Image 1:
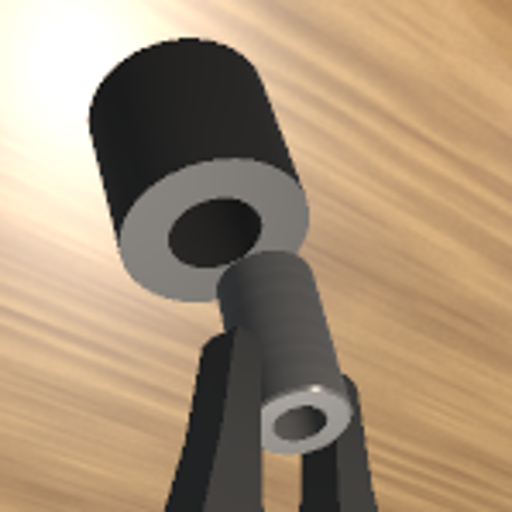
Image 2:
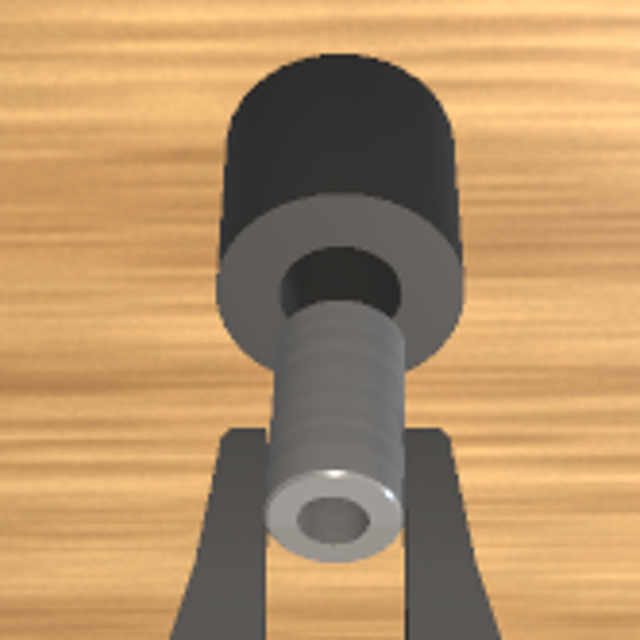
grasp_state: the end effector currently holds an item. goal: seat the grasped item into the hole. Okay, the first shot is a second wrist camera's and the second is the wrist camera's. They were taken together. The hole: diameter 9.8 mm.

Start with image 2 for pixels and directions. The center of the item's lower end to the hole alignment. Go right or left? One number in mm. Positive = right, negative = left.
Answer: 0.0
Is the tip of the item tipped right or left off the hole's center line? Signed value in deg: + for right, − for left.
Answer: 1.9
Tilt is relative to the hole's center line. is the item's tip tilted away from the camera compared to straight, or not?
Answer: no
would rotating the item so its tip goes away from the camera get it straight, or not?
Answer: yes
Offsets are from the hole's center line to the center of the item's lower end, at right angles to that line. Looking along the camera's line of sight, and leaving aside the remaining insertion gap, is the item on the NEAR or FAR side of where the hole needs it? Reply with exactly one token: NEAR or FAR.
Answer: NEAR
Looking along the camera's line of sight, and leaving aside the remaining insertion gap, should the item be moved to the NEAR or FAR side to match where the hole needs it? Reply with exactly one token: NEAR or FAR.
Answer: FAR
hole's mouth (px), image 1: (215, 233)
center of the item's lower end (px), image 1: (265, 285)
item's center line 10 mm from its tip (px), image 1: (285, 363)
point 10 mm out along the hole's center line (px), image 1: (237, 303)
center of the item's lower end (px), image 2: (340, 348)
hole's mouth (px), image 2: (340, 295)
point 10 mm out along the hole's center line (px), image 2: (340, 378)
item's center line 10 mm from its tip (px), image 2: (336, 445)
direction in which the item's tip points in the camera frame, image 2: [0.03, -0.72, 0.69]
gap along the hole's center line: 10.9 mm
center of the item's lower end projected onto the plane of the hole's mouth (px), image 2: (340, 257)
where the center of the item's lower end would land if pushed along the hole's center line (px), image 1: (240, 210)
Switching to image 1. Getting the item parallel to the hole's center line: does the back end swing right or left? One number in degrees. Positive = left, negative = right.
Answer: -3.0
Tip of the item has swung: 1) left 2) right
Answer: 2
